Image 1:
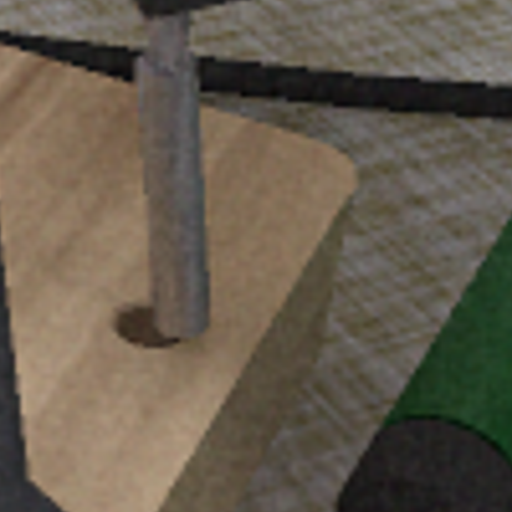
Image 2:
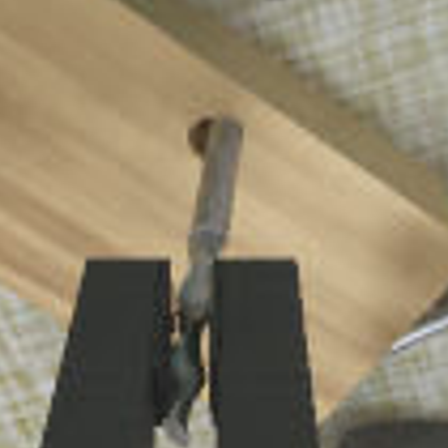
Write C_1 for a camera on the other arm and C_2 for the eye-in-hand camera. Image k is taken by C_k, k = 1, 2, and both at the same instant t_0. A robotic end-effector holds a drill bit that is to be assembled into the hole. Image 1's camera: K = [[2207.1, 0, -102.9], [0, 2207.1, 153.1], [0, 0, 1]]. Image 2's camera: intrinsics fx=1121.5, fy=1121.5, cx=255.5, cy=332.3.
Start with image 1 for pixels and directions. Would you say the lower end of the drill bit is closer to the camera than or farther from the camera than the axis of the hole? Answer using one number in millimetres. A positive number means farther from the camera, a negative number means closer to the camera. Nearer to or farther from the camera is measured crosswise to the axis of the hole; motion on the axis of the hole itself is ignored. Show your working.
Image 1: leading end at (182, 326), hole at (148, 323)
Image 2: leading end at (226, 129), hole at (207, 138)
Let g be the gap along the axis, d the offset away from image 1's camera, and s the offset to the right in image 1
s ≈ 3.3 mm
In image 1 it looks 0.3 mm out along the axis: 0.79 g + 0.61 d - 0.01 s = 0.3
In image 2 it looks 2.8 mm across the axis (right is positive): -0.97 d + 0.24 s = 2.8
Solving: g = 2.0 mm, d = -2.1 mm
Answer: -2.1
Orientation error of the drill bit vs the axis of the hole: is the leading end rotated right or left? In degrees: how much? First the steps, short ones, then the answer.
Leading end at (182, 326)
30 mm back along its center line: (165, 55)
If it were straight, that would be at (225, 60)
The difference has a component of 59.5 px left
At about 11.34 px/mm, that's 59.5 / 11.34 = 5.2 mm
Its back end leans asin(5.2 / 30) = 10° that way, so its leading end points right
Answer: 10° right
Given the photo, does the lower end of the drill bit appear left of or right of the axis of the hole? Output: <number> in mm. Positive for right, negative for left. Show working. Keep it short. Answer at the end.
Leading end at (182, 326), hole at (148, 323)
Gap along the axis ≈ 2.0 mm
Pushed straight in, it lands at (180, 342)
Its miss has a component of 34.5 px right
Scale that way ≈ 10.37 px/mm
Offset = 34.5 / 10.37 = 3.3 mm
Answer: 3.3
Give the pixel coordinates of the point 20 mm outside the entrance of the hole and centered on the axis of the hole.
(173, 154)
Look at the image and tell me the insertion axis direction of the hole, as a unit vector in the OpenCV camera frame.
[-0.05, 0.83, 0.56]
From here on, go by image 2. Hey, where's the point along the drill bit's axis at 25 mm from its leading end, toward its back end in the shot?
(211, 222)
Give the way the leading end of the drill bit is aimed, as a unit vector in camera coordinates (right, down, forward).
[0.07, -0.66, 0.74]
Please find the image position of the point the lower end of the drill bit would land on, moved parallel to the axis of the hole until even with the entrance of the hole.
(226, 125)
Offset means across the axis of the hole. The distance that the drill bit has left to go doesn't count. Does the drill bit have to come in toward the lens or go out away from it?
out
